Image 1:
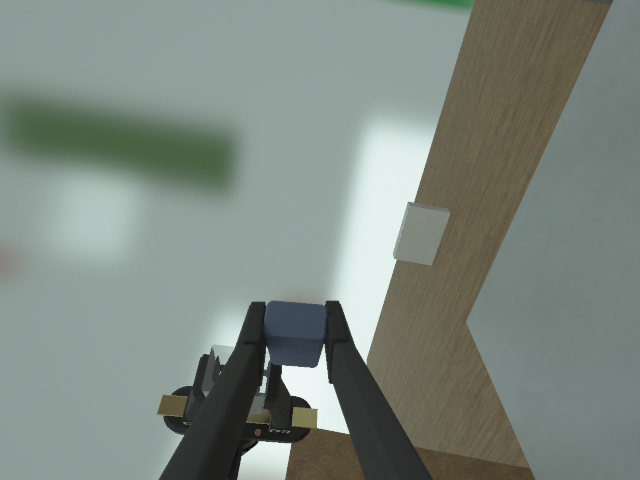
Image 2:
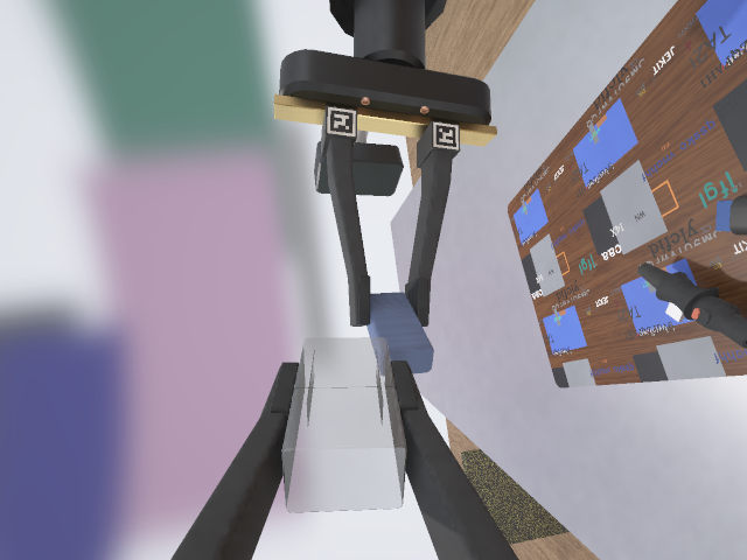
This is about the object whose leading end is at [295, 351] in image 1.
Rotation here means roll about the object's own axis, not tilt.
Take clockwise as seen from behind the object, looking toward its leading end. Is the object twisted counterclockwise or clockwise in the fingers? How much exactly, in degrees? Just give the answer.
clockwise, 6 degrees

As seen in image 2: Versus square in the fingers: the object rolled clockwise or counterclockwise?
counterclockwise

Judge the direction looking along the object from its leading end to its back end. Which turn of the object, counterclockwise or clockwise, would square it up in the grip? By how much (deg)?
clockwise, 6 degrees
